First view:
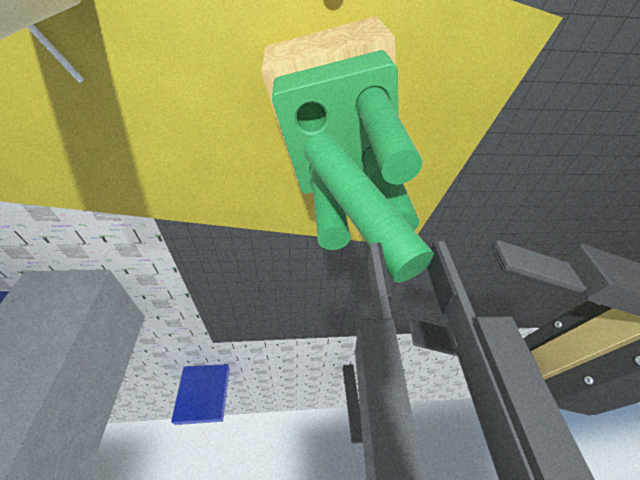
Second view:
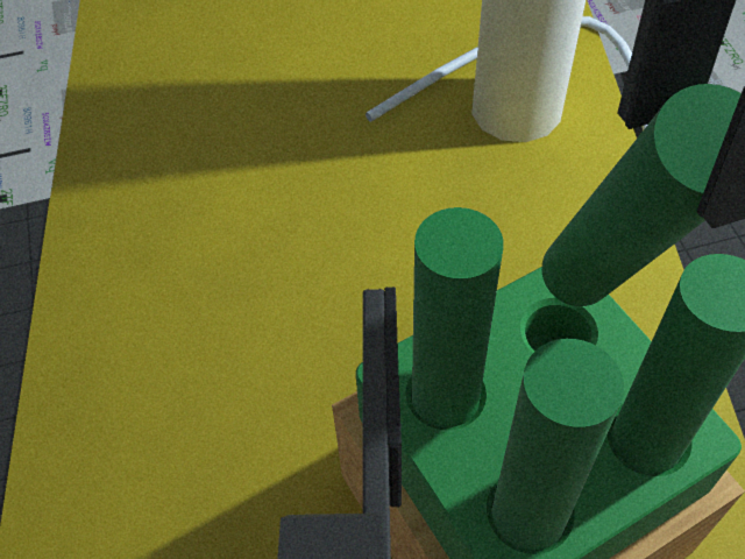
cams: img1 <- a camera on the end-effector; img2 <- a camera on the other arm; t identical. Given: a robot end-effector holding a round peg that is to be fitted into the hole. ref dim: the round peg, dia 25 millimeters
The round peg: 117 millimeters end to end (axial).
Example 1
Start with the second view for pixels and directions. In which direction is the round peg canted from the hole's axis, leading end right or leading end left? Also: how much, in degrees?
left, 9 deg
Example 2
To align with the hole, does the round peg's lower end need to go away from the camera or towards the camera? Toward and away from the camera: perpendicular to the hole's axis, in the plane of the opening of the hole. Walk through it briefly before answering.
The second view: leading end at (578, 270), hole at (559, 330)
The first view: leading end at (319, 147), hole at (311, 119)
Let g be the gap along the axis, d the offset away from the second view's camera, and s the offset to the right in the second view
s ≈ 0.8 mm
In the second view it looks 21.2 mm out along the axis: 0.54 g + 0.84 d = 21.2
In the first view it looks 20.4 mm out along the axis: 0.43 g - 0.63 d - 0.65 s = 20.4
Solving: g = 44.1 mm, d = -3.1 mm
=> away
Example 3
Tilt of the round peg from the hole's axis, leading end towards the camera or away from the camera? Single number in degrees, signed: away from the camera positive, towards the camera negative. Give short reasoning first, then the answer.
Leading end at (578, 270)
50 mm back along its center line: (621, 228)
If it were straight, that would be at (606, 172)
The difference has a component of 43.3 px towards the camera
At about 2.64 px/mm, that's 43.3 / 2.64 = 16.4 mm
Its rear end leans asin(16.4 / 50) = 19° that way, so its leading end points away from the camera
=> 19
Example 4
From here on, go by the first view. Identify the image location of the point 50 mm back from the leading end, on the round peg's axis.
(352, 189)
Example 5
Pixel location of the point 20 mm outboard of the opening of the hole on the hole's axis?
(313, 130)
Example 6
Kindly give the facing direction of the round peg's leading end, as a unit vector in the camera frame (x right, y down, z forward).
[-0.43, -0.71, 0.56]
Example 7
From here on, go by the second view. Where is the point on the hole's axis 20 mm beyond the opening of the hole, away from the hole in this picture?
(567, 301)
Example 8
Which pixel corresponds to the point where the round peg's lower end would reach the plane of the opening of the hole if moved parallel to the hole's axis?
(559, 337)
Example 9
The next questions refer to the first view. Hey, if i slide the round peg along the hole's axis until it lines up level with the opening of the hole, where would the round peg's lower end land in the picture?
(315, 120)
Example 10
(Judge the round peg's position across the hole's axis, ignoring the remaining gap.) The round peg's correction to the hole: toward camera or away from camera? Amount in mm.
Toward camera, 1.6 mm.
